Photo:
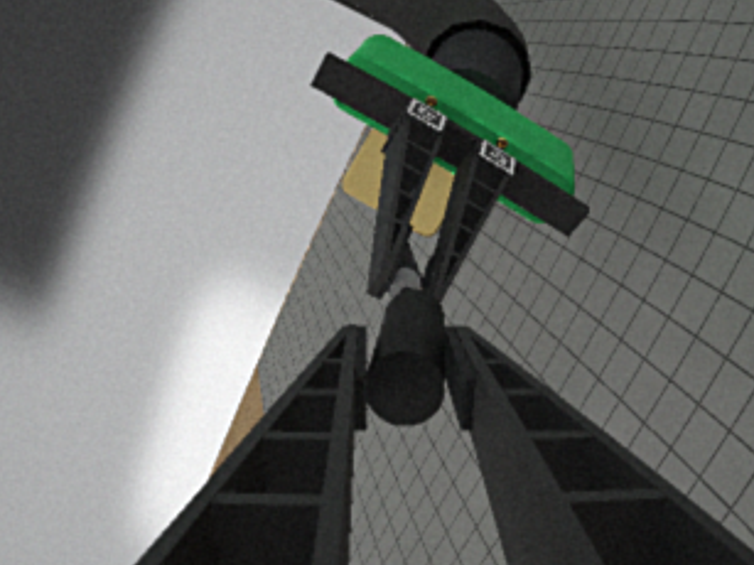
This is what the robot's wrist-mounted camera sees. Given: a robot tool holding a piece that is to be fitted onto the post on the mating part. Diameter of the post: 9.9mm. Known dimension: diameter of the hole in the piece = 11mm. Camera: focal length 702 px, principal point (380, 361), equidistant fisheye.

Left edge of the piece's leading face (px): (384, 317)
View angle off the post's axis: 13.4°
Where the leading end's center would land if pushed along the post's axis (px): (408, 293)
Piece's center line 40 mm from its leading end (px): (405, 382)
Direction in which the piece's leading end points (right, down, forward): [0.09, -0.34, 0.94]
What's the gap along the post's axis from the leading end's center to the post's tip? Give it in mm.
Can't tell exactly from nearly end-on: probably 21 to 41 mm. A side view would settle it.
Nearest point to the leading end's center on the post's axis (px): (414, 330)
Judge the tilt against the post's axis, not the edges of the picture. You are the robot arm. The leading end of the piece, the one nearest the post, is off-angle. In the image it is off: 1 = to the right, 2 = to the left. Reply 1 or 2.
1
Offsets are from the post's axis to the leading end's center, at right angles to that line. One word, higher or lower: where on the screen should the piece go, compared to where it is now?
lower
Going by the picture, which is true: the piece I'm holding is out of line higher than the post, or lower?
higher
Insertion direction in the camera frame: [-0.01, -0.30, 0.95]
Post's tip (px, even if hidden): (408, 304)
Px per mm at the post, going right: 3.8
